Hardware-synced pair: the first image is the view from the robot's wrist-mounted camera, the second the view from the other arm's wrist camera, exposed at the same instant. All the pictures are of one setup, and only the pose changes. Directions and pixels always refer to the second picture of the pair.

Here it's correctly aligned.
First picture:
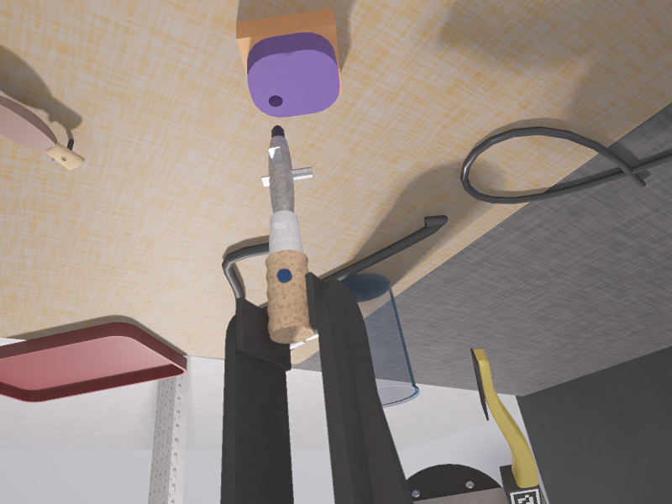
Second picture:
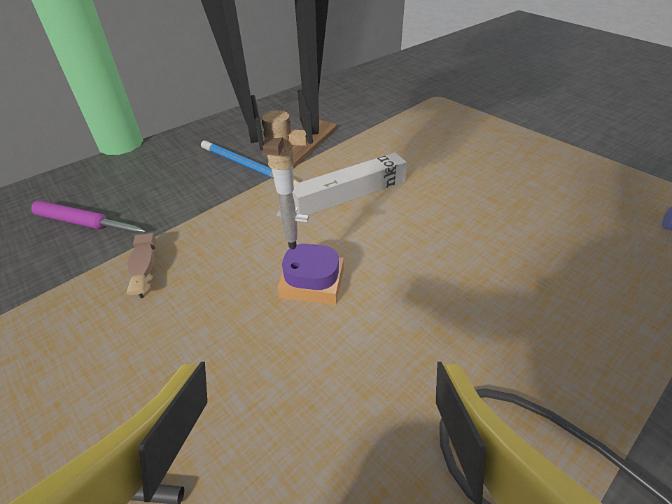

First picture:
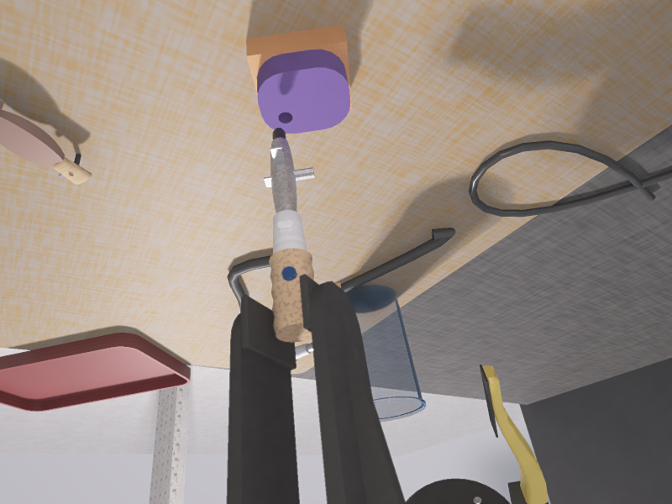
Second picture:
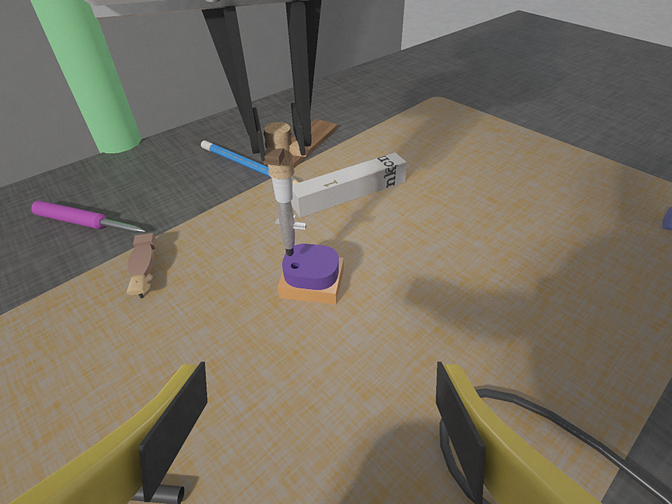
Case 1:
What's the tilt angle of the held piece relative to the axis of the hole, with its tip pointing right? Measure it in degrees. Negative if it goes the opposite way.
-2
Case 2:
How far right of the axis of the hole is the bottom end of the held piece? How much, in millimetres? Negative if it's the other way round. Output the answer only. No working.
-2.1
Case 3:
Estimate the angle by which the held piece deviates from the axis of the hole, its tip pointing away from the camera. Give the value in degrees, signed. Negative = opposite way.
0
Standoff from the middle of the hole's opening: 7.8 mm
